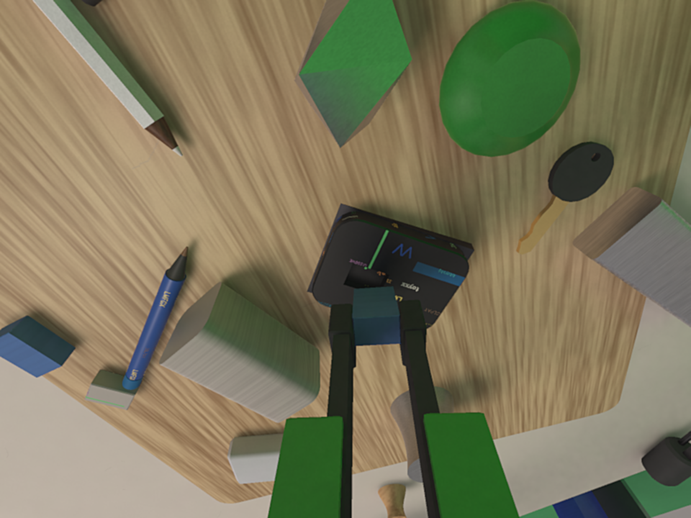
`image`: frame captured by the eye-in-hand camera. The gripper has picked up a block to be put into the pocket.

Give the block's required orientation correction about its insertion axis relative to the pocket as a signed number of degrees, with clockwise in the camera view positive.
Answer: 25.9°
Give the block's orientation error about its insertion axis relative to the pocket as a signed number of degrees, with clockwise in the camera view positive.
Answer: -25.9°
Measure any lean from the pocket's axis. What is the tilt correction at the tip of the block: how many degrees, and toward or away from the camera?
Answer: 14.0° toward the camera
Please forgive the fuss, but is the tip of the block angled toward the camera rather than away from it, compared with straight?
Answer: No
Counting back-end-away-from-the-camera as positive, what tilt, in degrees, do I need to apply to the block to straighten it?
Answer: 14.0 degrees
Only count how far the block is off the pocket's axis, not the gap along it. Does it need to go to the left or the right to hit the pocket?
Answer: left
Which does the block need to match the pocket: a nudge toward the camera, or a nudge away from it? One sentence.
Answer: It needs a nudge toward the camera.
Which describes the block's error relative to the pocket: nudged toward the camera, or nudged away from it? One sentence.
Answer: It's nudged away from the camera.
